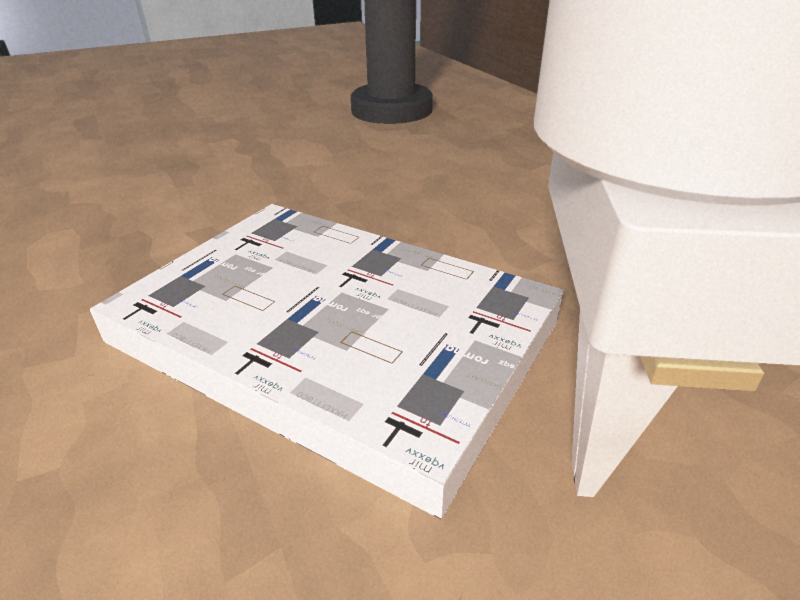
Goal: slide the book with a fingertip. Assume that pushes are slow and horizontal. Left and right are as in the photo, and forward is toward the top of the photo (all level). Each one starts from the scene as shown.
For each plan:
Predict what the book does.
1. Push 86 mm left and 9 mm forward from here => It slides, and turns clockwise by about 15° (seen from above).
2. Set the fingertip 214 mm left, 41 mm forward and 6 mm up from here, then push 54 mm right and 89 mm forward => It slides, and turns clockwise by about 25° (seen from above).
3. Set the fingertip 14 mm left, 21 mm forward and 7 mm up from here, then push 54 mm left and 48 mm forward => It slides along with almost no turn.
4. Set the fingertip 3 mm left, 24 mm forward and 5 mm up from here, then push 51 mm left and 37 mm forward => It slides along with almost no turn.
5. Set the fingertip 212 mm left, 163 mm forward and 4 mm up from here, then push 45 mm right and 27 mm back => It slides along with almost no turn.
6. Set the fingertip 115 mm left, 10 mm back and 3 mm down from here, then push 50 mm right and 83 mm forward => It slides, and turns counterclockwise by about 30° (seen from above).
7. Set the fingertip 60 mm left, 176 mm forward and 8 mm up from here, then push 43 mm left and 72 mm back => It slides along with almost no turn.
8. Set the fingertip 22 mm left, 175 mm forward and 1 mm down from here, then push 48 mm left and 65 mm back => It slides, and turns clockwise by about 15° (seen from above).
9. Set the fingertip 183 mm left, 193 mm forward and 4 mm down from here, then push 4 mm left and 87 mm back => It slides, and turns counterclockwise by about 20° (seen from above).
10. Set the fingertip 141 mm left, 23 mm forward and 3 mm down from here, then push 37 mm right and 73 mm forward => It slides along with almost no turn.
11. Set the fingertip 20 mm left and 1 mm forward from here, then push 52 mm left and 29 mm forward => It slides, and turns clockwise by about 10° (seen from above).
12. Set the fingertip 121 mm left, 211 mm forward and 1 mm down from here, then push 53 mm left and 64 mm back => It slides, and turns counterclockwise by about 30° (seen from above).
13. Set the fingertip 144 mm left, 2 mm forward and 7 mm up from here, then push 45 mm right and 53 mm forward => It slides, and turns counterclockwise by about 15° (seen from above).
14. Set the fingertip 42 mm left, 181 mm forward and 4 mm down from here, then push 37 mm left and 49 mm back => It slides along with almost no turn.
